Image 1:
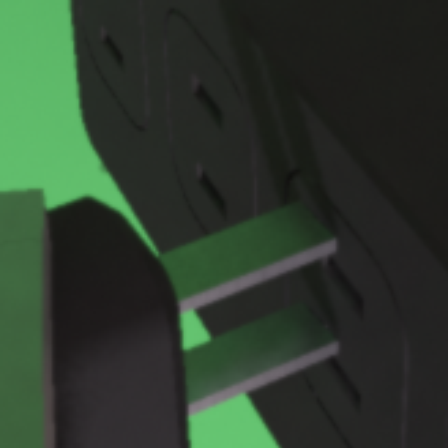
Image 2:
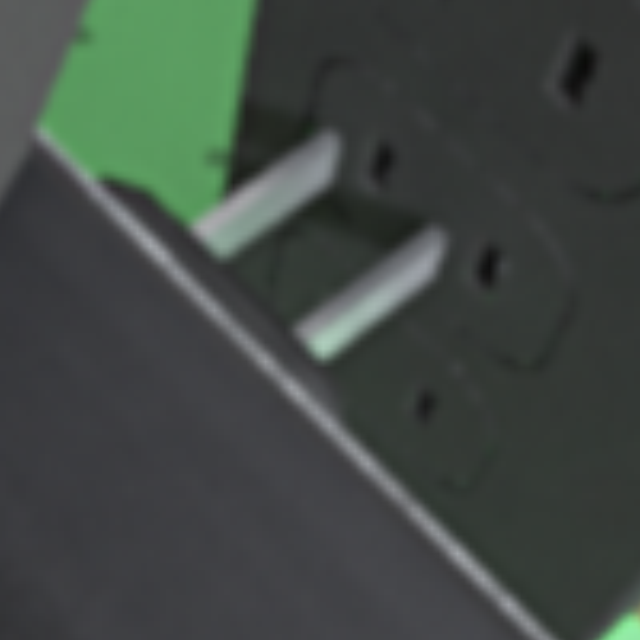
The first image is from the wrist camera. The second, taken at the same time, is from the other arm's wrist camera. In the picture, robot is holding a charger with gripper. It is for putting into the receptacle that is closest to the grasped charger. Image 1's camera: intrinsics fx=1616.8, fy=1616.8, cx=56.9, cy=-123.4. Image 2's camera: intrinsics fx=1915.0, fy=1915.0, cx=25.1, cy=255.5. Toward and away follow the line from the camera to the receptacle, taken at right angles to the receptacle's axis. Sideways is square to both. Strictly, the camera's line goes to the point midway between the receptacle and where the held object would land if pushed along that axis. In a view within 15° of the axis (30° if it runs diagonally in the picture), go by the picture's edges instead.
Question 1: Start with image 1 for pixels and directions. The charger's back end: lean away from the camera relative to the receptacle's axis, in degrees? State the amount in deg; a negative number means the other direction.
-3
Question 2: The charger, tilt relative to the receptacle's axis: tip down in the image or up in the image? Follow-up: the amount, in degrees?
Up, 3 deg
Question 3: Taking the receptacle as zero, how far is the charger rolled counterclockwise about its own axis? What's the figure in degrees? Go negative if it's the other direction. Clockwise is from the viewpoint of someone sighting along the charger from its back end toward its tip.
3
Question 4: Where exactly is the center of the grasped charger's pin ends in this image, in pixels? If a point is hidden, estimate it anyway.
(322, 275)
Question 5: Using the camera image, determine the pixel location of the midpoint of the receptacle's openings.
(341, 331)
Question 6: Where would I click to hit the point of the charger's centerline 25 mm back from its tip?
(88, 372)
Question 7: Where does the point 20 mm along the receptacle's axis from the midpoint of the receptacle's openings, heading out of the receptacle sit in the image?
(150, 399)
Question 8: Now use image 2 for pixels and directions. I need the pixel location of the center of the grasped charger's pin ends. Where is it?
(382, 201)
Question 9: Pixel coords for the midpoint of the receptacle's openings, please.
(430, 216)
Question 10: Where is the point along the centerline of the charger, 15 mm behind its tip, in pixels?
(256, 293)
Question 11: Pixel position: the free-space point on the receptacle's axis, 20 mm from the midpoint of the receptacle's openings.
(256, 355)
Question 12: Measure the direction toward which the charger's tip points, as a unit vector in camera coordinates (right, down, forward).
[0.77, -0.53, 0.35]
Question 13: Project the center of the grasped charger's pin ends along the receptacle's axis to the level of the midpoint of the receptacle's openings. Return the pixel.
(386, 198)
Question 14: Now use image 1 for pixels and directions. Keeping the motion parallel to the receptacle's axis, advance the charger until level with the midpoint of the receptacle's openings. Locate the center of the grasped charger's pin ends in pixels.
(325, 274)
